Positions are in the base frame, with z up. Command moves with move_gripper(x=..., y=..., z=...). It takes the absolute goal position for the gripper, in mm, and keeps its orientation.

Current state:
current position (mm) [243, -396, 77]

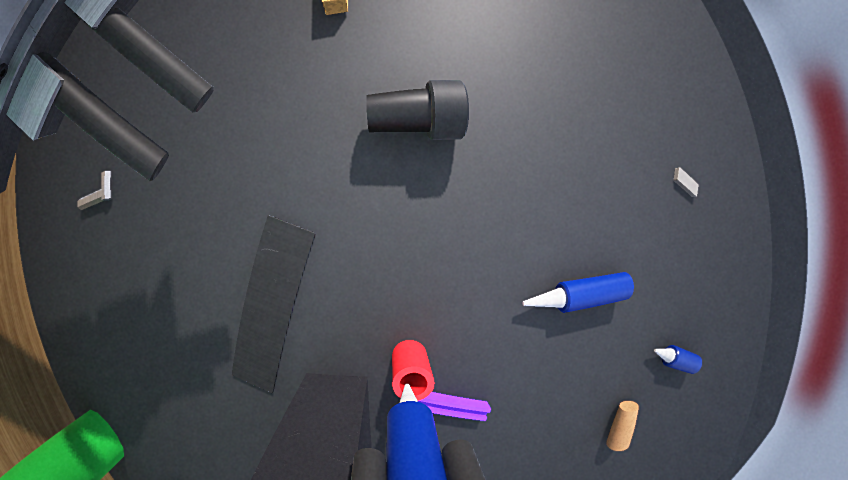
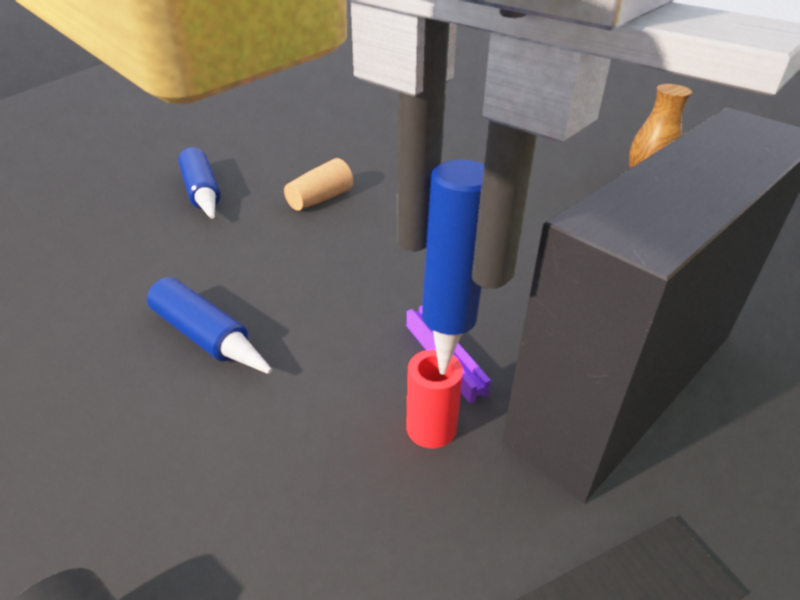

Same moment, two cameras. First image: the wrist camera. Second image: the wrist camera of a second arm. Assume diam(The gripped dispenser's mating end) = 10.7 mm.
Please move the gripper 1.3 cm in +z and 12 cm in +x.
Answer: move_gripper(x=363, y=-396, z=90)
